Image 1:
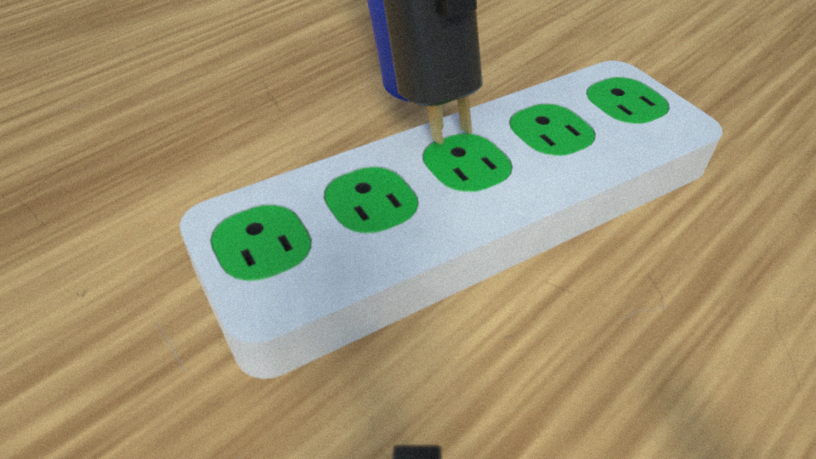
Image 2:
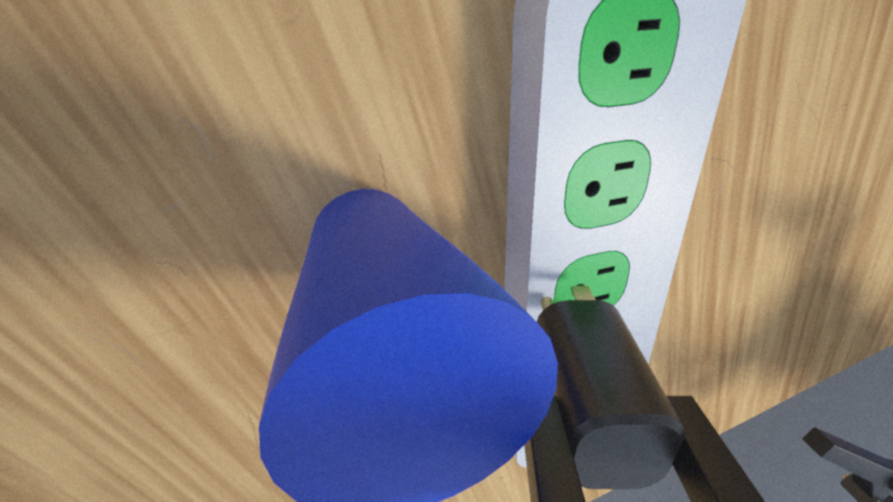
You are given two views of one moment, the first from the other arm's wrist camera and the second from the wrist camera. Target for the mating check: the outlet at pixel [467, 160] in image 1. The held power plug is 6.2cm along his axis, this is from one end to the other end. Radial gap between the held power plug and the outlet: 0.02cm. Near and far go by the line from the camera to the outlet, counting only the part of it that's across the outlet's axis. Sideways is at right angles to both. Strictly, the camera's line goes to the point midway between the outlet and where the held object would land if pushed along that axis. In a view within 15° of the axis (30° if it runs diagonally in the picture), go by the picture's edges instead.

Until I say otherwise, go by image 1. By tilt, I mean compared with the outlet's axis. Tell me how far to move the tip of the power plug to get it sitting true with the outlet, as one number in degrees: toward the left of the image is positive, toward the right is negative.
10.7°
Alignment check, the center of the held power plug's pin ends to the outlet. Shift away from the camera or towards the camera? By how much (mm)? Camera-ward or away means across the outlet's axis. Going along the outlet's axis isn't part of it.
towards, 11.6 mm
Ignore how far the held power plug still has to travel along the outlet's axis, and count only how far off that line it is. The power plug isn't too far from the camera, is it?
Yes, it is.
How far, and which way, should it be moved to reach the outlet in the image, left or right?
9.1 mm right
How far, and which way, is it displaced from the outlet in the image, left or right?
9.1 mm left
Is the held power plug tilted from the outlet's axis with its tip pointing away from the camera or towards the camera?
towards
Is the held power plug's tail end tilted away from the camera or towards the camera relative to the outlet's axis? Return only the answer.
away
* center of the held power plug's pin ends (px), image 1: (445, 132)
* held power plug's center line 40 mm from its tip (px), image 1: (432, 28)
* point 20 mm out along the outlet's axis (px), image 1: (471, 117)
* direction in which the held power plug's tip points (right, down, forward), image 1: [0.15, 0.84, 0.52]
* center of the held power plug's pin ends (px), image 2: (562, 301)
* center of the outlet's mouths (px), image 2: (592, 287)
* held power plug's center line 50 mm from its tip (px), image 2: (607, 416)
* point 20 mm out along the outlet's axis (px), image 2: (626, 318)
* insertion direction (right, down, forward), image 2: [-0.30, -0.47, 0.83]
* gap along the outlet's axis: 3.3 mm
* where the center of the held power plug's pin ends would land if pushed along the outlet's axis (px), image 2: (557, 296)
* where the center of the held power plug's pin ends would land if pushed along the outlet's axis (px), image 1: (445, 139)
